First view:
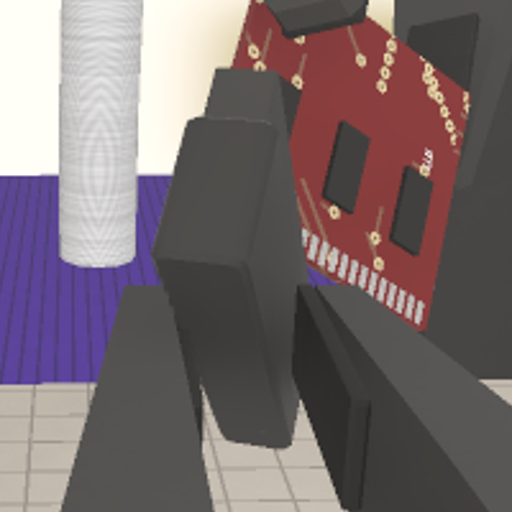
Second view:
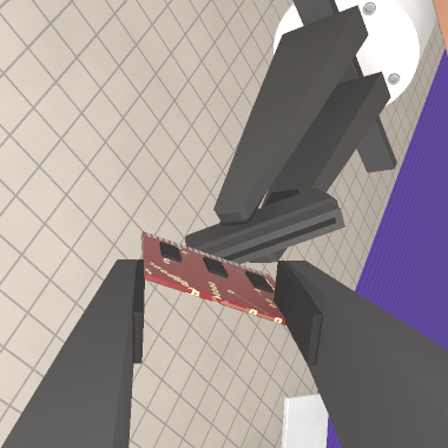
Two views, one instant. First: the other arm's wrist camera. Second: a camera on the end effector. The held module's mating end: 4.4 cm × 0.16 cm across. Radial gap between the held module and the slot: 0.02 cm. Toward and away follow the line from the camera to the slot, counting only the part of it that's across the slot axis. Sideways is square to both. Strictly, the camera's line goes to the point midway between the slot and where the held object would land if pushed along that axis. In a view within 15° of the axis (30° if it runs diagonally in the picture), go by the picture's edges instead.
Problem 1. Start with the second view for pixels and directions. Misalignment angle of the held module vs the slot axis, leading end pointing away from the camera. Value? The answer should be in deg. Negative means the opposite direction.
+2
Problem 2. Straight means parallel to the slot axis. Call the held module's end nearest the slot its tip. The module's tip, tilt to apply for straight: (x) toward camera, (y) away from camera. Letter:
x
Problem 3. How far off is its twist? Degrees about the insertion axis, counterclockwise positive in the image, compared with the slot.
-41
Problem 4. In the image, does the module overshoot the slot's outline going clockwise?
Yes.
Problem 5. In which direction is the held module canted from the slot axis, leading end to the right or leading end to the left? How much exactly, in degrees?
left, 4 degrees
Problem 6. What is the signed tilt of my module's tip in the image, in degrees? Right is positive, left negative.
-4°
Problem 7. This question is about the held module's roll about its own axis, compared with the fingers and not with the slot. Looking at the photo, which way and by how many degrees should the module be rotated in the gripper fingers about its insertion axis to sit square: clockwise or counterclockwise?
counterclockwise, 19°
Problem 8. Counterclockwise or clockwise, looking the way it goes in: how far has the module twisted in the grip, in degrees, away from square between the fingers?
clockwise, 19 degrees
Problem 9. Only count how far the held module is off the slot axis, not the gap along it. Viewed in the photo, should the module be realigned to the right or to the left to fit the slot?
Right
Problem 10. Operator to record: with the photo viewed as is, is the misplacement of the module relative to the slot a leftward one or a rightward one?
Leftward
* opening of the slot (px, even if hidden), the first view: (269, 196)
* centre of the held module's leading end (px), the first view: (316, 268)
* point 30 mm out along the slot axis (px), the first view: (311, 11)
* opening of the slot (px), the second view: (268, 244)
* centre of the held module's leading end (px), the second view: (205, 255)
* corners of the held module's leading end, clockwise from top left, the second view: (143, 231), (267, 273), (265, 278), (141, 235)
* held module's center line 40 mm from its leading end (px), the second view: (228, 300)
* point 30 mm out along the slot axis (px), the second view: (292, 280)
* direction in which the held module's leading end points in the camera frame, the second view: [-0.04, -0.31, 0.95]
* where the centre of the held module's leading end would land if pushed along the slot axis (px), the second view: (205, 253)
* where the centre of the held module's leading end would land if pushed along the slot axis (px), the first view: (314, 277)
